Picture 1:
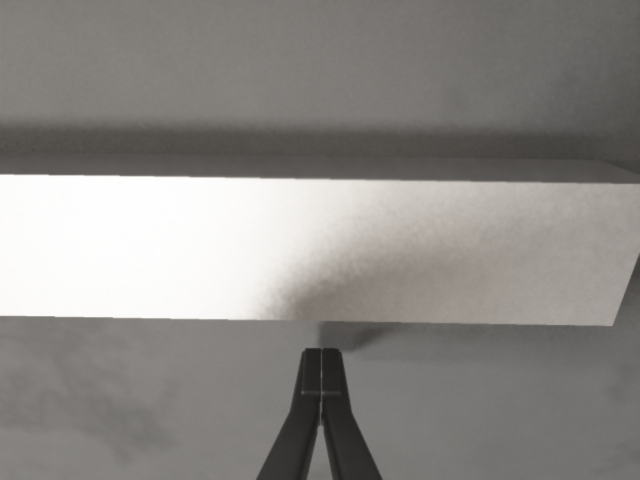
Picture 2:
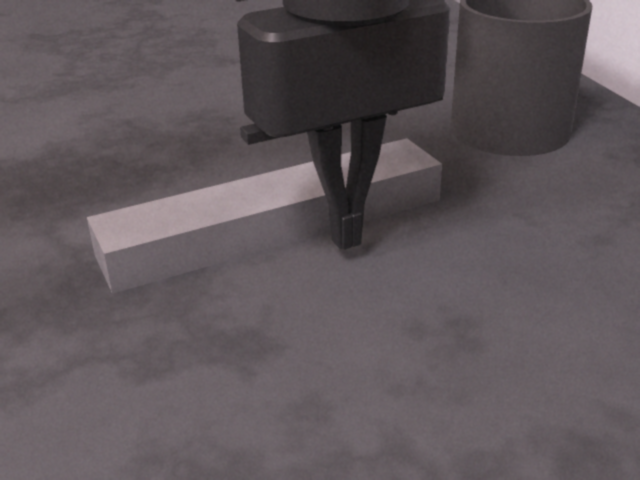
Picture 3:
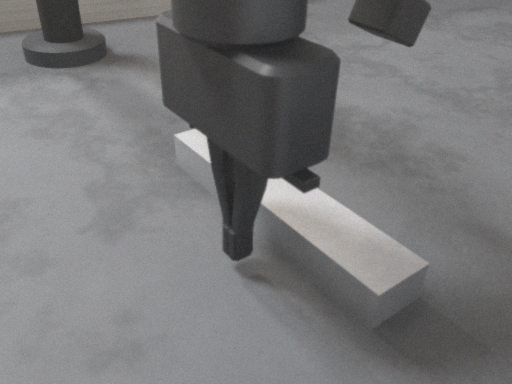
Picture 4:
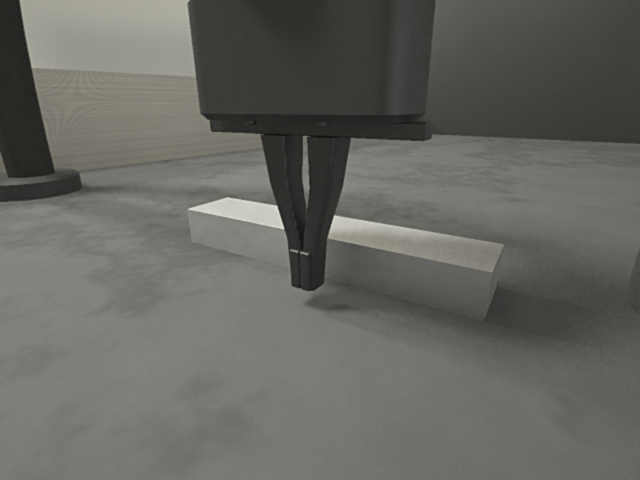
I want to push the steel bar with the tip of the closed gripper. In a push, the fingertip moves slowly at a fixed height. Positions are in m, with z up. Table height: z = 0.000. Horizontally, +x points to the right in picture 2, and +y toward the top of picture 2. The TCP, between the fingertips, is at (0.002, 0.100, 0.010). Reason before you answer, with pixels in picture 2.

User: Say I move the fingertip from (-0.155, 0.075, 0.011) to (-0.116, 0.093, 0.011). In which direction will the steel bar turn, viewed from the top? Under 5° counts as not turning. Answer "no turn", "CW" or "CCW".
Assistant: Center of mass: (274, 208)
Path: (34, 273) to (119, 251)
Looking along the push, its line passes 0.002 m right of the center of mass.
That leaves almost no lever to turn it.
Answer: no turn
